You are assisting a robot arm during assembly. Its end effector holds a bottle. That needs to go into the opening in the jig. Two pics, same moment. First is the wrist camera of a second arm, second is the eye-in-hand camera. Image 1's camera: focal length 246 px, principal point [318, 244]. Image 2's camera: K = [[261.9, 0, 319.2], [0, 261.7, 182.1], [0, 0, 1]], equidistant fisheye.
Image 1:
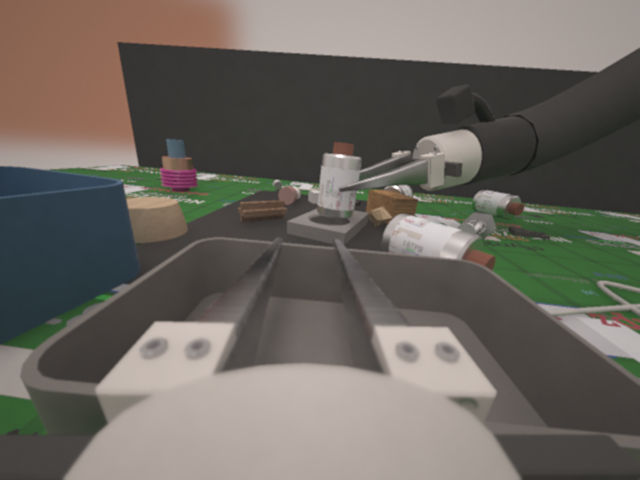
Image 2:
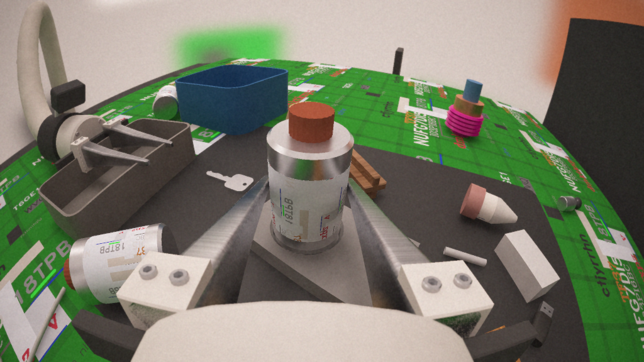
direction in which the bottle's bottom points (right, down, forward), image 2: [-0.06, 0.79, 0.61]
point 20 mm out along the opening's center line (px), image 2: [307, 203]
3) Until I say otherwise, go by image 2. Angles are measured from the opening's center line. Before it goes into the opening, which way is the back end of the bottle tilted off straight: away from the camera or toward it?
The back end is tilted 1.7° toward the camera.
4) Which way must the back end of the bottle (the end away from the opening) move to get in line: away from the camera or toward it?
Away from the camera
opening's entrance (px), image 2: [306, 225]
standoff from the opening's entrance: 6 mm
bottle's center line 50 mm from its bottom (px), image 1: [340, 170]
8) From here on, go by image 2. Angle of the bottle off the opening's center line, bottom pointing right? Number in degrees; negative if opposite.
-0.6
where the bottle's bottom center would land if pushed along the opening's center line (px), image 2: [306, 232]
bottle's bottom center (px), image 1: [334, 214]
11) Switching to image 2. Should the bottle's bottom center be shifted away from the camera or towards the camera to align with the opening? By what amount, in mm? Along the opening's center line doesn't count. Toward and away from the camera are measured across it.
away, 6 mm
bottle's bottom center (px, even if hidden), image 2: [306, 225]
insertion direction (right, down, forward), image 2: [-0.05, 0.81, 0.59]
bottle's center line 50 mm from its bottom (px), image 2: [309, 159]
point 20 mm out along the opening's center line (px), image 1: [330, 202]
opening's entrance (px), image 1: [328, 219]
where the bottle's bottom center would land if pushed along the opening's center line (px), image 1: [334, 219]
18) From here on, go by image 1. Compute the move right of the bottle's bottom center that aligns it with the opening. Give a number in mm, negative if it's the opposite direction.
-6
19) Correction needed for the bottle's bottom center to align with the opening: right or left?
left
